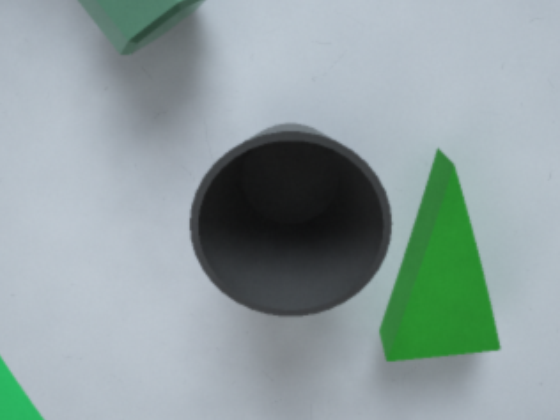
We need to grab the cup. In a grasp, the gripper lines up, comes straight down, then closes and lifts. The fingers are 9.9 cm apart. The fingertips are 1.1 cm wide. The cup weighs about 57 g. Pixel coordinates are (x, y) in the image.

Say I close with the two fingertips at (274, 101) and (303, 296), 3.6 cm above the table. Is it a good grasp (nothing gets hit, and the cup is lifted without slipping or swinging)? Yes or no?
Yes
